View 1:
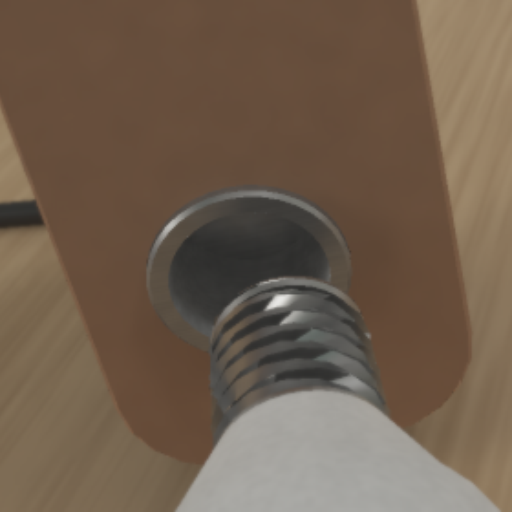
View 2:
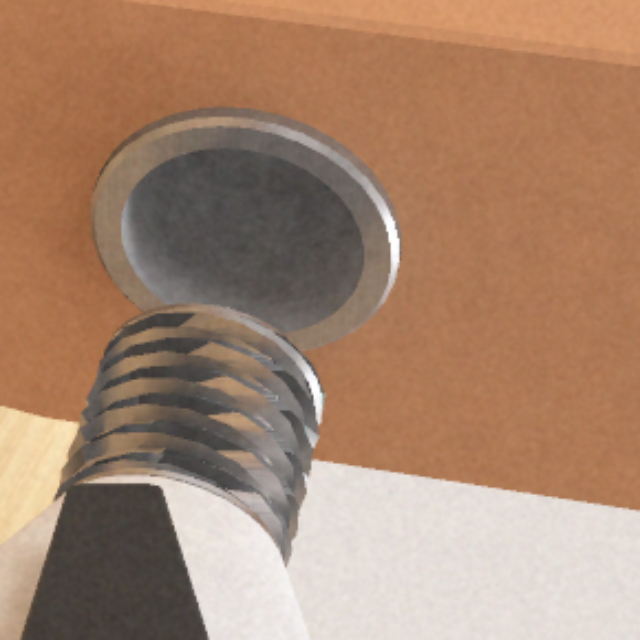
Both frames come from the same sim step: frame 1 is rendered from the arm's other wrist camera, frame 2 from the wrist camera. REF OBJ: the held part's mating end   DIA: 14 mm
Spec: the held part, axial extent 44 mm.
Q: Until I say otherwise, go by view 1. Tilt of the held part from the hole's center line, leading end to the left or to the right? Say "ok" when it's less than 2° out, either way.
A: left
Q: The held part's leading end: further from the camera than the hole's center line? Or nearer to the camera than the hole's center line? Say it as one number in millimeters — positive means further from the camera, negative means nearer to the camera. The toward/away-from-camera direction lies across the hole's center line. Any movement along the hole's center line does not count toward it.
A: -0.5
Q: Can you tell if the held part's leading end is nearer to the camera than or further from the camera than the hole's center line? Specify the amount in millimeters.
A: nearer, 0.5 mm
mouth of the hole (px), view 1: (249,280)
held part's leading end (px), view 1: (287,336)
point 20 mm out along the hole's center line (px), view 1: (255,440)
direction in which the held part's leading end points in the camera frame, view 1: [-0.12, -0.44, 0.89]
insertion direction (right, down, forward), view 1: [-0.08, -0.43, 0.90]
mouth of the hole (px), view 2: (241,244)
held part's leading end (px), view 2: (213,379)
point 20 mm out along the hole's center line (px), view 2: (180,479)
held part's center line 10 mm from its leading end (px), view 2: (178,505)
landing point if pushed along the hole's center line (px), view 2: (238,281)
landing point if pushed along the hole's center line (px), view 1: (282,274)
